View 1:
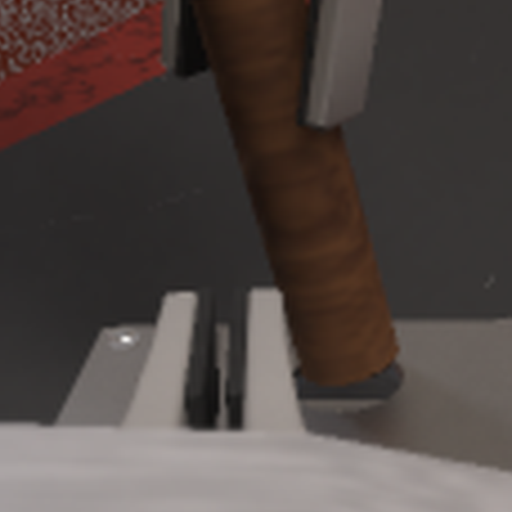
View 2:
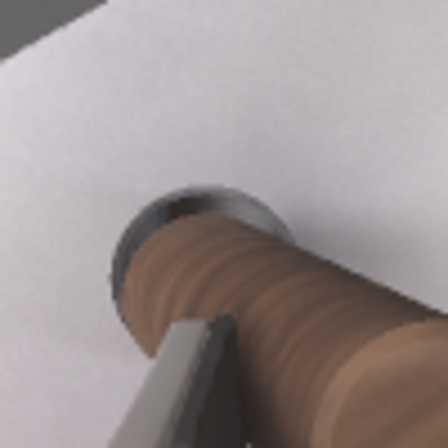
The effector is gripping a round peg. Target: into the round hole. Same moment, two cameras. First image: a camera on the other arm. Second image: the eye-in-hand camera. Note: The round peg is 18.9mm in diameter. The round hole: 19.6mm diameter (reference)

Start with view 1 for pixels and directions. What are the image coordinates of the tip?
x=351, y=364
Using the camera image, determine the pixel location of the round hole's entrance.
x=346, y=378
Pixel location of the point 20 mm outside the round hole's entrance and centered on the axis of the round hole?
x=336, y=287
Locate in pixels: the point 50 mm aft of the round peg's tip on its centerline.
x=281, y=114
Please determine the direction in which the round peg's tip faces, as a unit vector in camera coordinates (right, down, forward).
[0.22, 0.89, 0.40]
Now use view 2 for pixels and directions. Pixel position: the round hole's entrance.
x=208, y=278
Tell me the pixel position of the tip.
x=205, y=294
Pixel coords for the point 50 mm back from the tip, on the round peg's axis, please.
x=336, y=380
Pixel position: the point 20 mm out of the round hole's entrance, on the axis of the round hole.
x=216, y=310
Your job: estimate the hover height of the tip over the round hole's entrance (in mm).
2.7 mm
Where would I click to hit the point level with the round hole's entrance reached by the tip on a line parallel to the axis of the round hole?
x=204, y=290
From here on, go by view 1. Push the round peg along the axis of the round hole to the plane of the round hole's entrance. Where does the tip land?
x=352, y=376
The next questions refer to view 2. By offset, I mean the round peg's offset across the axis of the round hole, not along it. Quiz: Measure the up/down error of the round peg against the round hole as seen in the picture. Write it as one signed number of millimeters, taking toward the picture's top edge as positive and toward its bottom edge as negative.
-1.4 mm
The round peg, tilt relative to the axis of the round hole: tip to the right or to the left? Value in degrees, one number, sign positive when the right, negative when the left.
-10.8
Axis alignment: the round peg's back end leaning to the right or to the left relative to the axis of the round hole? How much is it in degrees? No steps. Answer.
right, 10.8 degrees
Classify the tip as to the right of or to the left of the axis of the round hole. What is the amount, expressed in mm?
left, 0.5 mm
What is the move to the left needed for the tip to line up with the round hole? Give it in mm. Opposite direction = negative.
-0.5
